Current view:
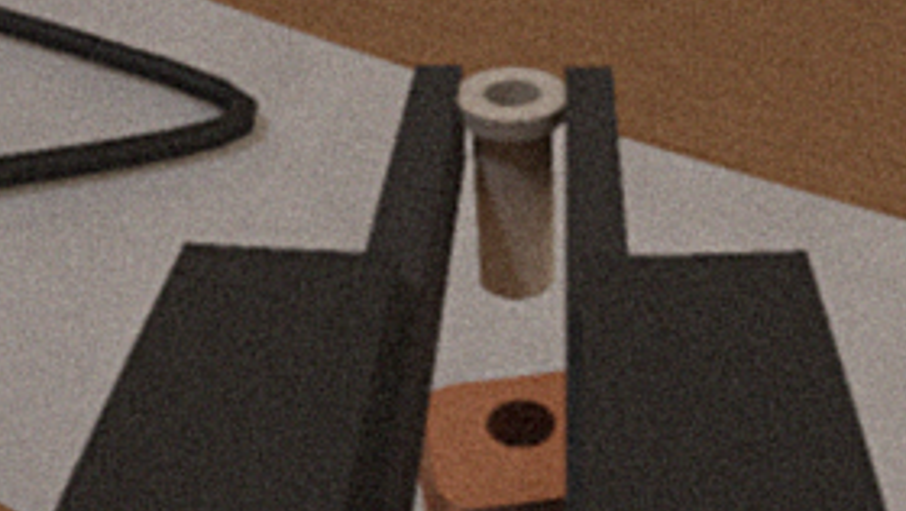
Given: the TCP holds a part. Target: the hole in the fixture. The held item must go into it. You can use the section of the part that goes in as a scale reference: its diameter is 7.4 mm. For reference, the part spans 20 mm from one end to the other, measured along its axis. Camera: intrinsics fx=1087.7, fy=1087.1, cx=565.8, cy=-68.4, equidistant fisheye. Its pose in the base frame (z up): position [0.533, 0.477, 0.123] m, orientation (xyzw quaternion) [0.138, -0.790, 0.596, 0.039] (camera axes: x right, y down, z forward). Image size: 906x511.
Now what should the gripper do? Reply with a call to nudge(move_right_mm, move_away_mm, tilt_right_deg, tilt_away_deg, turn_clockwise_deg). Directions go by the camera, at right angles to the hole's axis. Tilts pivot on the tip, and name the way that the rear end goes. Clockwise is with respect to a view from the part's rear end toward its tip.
nudge(0.0, -0.1, 0, 0, 0)
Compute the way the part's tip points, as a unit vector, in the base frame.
[-0.21, -0.08, -0.97]
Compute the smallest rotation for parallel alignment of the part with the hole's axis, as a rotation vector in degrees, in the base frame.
[0, 0, 0]
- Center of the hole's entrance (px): (521, 423)
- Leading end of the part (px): (516, 276)
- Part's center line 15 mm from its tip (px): (513, 146)
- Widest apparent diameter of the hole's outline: 71 px
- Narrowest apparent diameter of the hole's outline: 49 px
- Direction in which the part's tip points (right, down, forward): [0.00, 0.94, 0.33]
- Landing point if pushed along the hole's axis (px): (521, 423)
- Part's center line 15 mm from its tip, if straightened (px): (513, 146)
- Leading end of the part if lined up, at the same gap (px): (517, 277)
